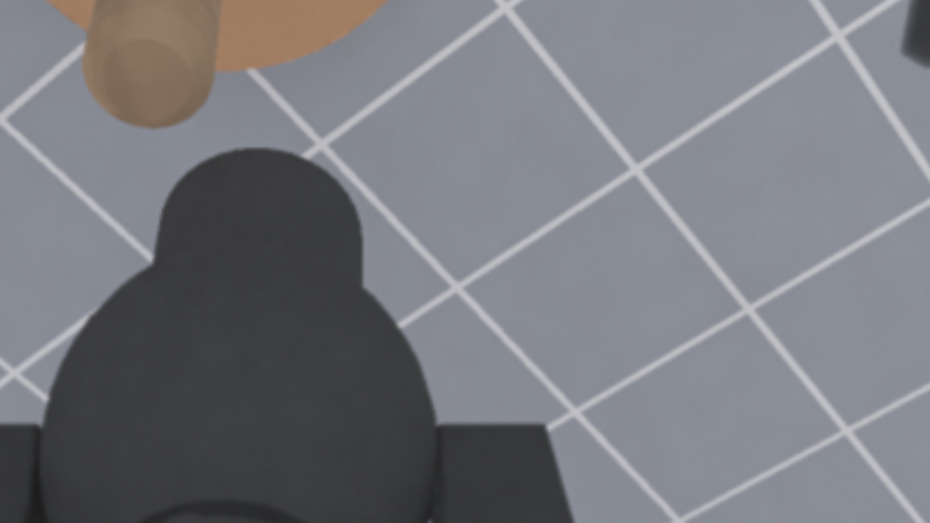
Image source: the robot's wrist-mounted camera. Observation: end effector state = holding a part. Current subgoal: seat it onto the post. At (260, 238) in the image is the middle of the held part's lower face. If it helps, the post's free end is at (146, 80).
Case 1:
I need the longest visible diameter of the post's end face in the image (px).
91 px
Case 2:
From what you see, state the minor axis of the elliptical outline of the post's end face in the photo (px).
80 px
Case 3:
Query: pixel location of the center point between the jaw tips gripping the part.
(241, 468)
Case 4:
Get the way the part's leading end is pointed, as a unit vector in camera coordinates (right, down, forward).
[0.02, -0.67, 0.74]
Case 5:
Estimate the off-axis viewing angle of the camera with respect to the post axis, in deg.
29°
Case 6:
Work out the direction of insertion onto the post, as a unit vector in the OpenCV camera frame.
[0.00, -0.70, 0.71]
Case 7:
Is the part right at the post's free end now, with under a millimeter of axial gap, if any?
yes
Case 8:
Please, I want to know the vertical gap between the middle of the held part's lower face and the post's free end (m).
0.001 m
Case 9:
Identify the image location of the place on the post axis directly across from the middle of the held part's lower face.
(145, 86)
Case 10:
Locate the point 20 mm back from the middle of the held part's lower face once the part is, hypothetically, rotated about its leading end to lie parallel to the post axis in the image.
(253, 380)
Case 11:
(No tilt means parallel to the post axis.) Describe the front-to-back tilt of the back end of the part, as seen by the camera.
Leaning toward the camera
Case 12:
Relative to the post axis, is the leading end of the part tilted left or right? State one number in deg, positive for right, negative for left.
+1
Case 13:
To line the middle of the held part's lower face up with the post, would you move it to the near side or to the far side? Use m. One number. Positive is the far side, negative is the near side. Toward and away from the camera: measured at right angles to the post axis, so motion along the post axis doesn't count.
-0.013
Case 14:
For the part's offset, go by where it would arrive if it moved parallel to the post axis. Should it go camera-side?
Yes.
